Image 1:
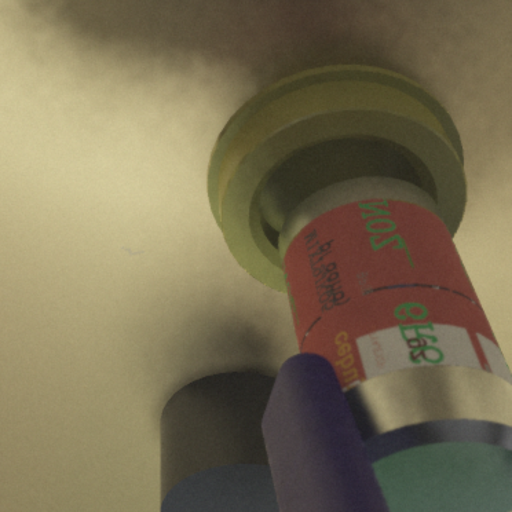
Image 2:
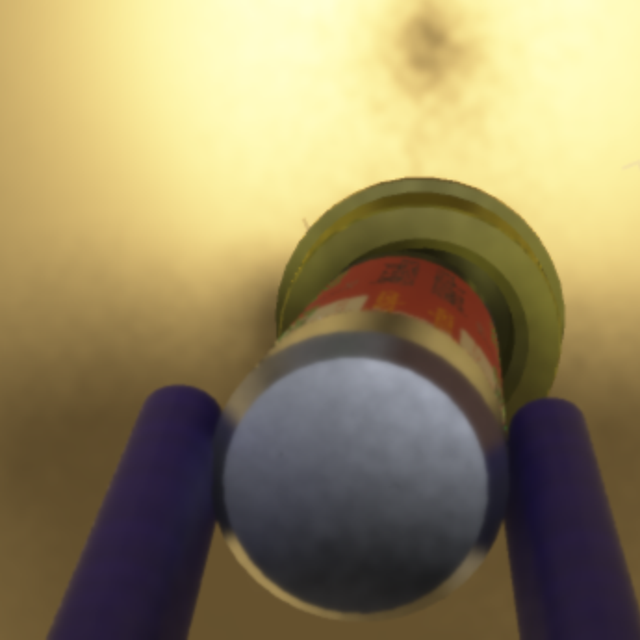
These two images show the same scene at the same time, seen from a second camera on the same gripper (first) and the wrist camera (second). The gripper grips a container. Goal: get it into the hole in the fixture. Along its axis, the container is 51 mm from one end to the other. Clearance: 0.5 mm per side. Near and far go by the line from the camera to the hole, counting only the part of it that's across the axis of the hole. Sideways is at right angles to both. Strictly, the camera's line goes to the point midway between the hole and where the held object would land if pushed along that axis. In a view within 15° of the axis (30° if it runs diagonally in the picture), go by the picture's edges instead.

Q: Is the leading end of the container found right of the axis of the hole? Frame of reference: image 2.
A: no
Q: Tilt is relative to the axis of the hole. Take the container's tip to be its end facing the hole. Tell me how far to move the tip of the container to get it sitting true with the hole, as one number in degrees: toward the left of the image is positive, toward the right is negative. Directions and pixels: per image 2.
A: 4°
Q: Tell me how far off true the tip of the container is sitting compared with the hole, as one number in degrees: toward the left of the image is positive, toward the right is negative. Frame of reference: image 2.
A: -4°
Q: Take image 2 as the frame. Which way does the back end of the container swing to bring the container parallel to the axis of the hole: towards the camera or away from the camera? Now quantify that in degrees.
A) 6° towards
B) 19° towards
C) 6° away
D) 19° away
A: C
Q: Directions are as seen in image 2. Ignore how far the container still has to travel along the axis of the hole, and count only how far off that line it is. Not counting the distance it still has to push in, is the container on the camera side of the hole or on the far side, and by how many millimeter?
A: On the camera side, 1.2 mm.
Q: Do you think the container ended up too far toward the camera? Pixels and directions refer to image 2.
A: Yes
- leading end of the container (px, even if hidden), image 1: [356, 229]
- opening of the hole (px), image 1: [341, 212]
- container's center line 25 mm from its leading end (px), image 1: [390, 338]
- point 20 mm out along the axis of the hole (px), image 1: [362, 285]
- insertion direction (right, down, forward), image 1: [0.09, -0.58, 0.81]
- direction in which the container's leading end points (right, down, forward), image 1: [0.04, -0.67, 0.74]
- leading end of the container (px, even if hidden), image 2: [403, 341]
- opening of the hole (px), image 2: [420, 343]
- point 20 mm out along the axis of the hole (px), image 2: [420, 399]
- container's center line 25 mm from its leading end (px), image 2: [385, 395]
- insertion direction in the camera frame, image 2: [-0.03, -0.19, 0.98]
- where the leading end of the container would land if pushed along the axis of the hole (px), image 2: [403, 335]
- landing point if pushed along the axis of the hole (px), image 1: [353, 220]
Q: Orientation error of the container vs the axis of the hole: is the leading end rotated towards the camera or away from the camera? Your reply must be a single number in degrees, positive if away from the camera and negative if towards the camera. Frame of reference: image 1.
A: -7
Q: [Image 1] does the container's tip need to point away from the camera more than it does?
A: yes
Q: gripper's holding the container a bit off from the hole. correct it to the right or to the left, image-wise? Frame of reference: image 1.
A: to the left
